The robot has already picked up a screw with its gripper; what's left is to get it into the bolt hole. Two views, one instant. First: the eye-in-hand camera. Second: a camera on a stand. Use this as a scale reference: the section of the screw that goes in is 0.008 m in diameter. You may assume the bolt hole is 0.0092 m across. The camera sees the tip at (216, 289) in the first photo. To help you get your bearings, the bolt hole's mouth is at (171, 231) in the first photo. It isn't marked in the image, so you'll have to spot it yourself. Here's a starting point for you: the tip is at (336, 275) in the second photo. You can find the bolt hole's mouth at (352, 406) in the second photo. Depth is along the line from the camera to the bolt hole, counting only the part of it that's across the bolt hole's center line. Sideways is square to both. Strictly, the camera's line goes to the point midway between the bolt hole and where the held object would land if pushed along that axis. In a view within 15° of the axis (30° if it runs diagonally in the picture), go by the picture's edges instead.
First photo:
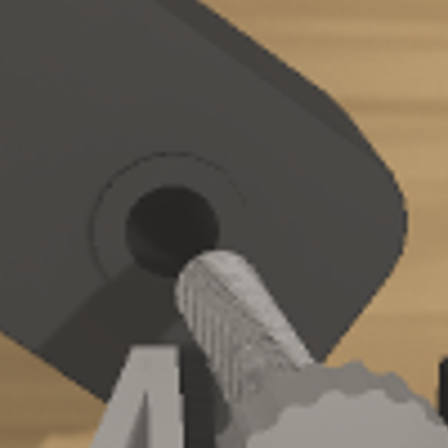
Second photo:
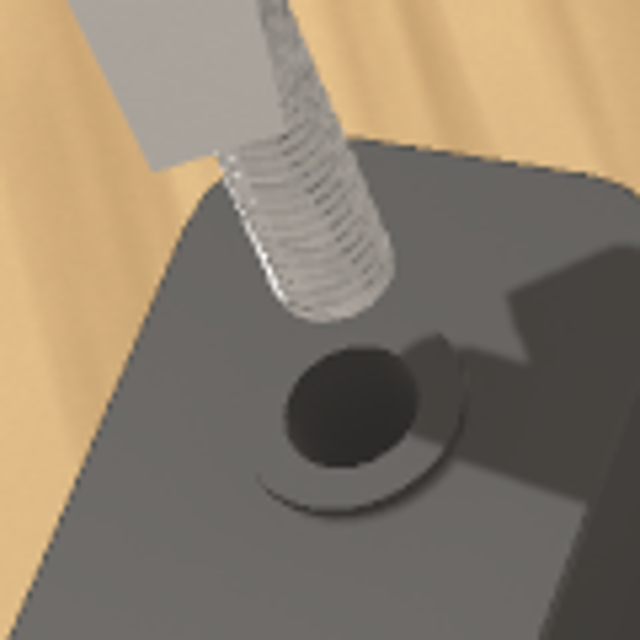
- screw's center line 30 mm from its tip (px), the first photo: (287, 412)
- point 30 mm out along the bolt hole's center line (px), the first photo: (195, 318)
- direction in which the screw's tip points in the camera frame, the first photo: [-0.16, -0.35, 0.93]
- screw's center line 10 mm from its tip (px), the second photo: (297, 185)
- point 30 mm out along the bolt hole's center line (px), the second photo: (213, 188)
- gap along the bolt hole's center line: 10 mm
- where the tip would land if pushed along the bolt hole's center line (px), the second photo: (380, 347)
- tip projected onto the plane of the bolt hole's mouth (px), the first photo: (207, 261)
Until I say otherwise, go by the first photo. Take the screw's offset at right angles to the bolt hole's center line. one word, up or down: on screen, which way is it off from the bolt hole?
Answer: down
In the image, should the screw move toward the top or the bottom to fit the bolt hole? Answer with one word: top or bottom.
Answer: top
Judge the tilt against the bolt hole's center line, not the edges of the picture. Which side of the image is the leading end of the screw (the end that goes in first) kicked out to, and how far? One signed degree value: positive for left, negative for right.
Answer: 6.0°
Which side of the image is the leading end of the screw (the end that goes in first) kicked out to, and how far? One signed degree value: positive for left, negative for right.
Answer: 6.0°
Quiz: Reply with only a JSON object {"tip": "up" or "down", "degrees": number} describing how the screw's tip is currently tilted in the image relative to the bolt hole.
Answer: {"tip": "up", "degrees": 3.9}
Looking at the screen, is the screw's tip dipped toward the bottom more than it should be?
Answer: No
